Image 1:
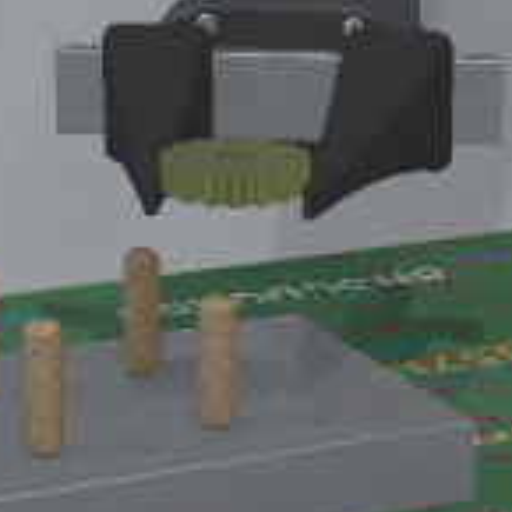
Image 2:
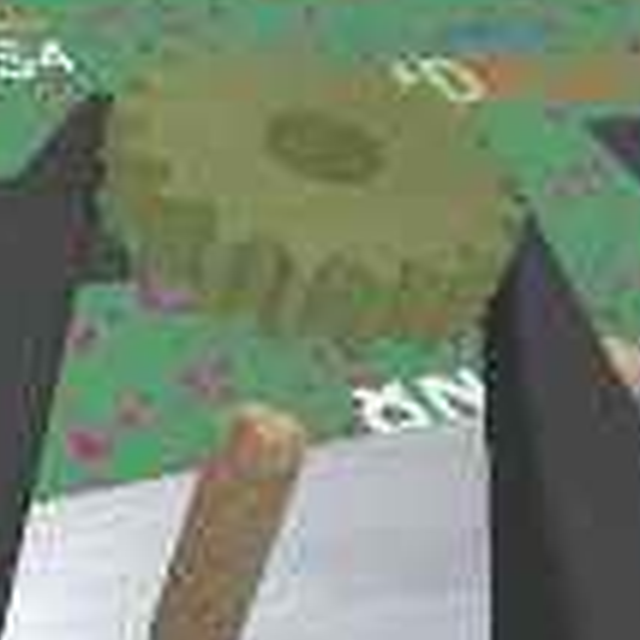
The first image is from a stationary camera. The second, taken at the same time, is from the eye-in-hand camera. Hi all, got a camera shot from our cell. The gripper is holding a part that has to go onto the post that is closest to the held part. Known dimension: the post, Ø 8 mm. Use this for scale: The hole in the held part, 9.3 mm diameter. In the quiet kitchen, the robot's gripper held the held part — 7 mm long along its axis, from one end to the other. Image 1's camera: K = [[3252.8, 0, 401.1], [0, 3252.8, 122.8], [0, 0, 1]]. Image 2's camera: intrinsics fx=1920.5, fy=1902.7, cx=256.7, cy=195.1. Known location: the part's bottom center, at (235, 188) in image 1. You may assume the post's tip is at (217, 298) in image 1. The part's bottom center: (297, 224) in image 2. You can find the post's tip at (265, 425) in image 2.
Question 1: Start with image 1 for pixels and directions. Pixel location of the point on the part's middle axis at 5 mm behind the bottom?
(235, 164)

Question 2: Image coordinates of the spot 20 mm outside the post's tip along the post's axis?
(217, 204)

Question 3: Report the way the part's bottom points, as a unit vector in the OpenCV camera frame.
[-0.01, 0.97, 0.25]

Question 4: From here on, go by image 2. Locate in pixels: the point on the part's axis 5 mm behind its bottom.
(316, 169)

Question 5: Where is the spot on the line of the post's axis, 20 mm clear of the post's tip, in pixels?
(330, 236)

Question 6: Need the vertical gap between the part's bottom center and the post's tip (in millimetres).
23 mm

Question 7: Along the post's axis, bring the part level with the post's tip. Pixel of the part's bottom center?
(225, 444)

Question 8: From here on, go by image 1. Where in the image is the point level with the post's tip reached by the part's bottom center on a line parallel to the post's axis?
(234, 294)

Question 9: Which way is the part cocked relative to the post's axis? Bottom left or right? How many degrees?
0 degrees

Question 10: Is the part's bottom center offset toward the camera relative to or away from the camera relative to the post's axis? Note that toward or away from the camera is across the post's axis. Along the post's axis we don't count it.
Away

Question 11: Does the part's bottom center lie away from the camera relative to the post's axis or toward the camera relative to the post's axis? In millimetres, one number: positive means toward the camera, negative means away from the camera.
-3

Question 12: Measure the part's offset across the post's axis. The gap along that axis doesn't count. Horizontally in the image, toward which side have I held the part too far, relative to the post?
The right.

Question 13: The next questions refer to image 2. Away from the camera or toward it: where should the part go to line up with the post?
Away from it
